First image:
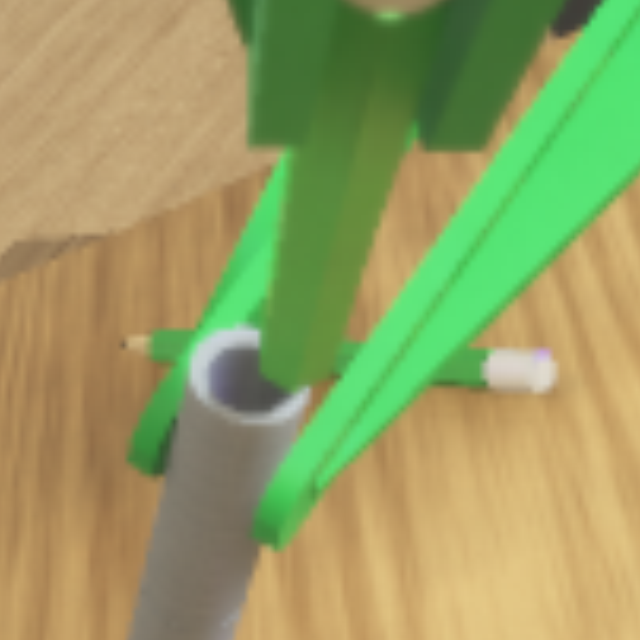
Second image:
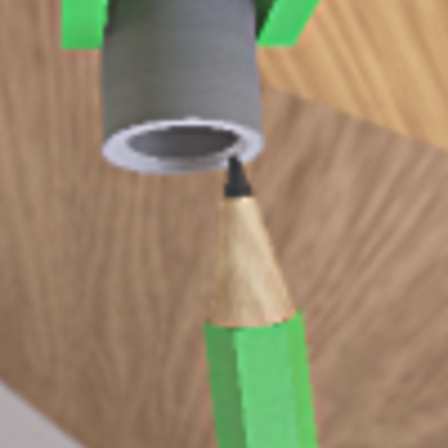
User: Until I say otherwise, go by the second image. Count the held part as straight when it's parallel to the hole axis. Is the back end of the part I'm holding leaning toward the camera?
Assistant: No.
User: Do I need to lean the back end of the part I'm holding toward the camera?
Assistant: Yes.
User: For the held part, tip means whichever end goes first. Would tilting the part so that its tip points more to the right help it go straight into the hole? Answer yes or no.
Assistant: yes
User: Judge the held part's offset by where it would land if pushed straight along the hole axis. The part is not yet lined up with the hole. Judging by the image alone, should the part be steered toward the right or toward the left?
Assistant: Toward the left
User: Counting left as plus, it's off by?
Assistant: -4.2 mm
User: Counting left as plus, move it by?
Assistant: 4.2 mm
